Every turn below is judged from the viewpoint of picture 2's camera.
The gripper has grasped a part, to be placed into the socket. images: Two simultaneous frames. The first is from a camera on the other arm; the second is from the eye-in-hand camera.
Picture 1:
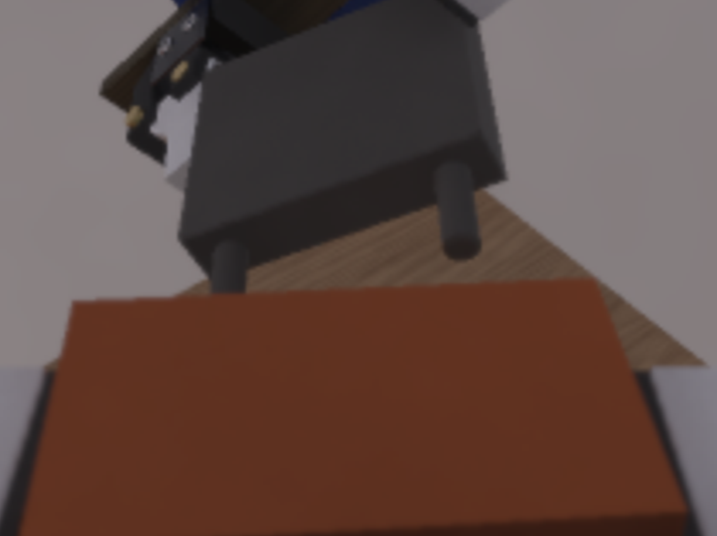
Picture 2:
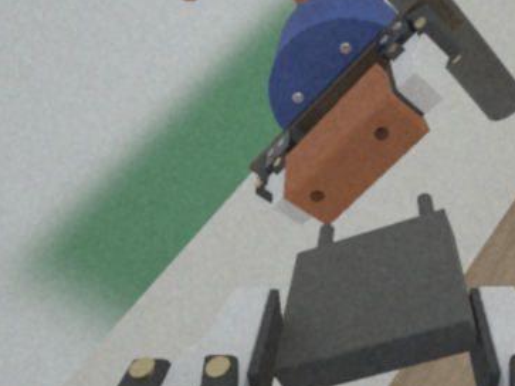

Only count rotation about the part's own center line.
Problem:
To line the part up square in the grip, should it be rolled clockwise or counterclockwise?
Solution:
Clockwise
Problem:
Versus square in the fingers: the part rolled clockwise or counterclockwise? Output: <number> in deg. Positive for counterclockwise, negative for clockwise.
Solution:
21
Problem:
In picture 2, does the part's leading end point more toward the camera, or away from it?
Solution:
Away
